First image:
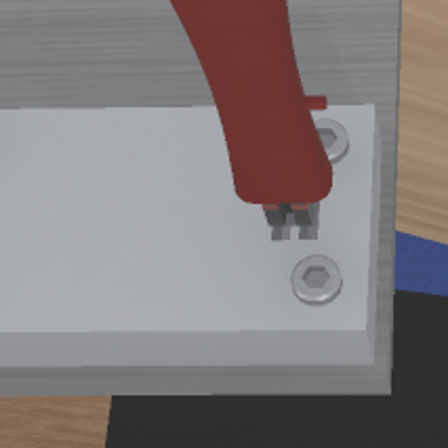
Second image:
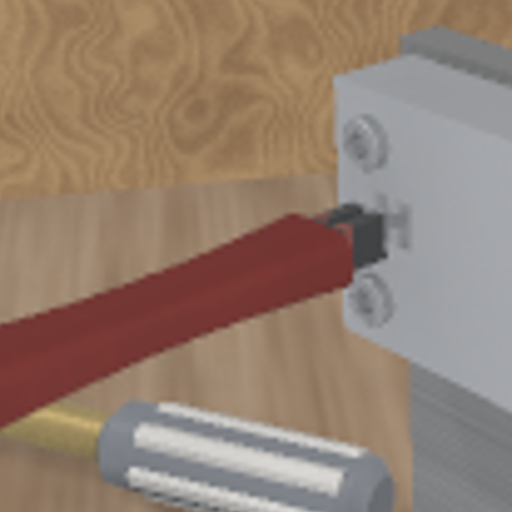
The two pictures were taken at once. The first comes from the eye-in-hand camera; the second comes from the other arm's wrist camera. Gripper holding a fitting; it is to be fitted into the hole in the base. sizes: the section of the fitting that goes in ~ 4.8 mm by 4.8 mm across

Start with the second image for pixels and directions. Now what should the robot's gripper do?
It's lined up and straight, so guide it straight in.

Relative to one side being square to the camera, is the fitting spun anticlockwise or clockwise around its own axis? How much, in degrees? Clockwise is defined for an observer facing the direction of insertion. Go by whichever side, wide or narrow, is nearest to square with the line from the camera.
Hard to tell from this view: somewhere between 67° clockwise and 26° clockwise. I'd look again from closer, or from another side.
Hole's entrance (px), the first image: (295, 219)
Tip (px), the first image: (292, 207)
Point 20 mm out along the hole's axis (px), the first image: (268, 125)
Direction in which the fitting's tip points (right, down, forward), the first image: [0.03, 0.47, 0.88]
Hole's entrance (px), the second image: (392, 221)
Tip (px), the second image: (370, 229)
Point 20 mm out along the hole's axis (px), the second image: (226, 285)
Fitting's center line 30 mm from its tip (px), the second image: (101, 334)
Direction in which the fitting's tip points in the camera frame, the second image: [0.65, -0.25, 0.72]
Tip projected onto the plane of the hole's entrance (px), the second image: (392, 221)
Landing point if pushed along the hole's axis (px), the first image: (295, 219)
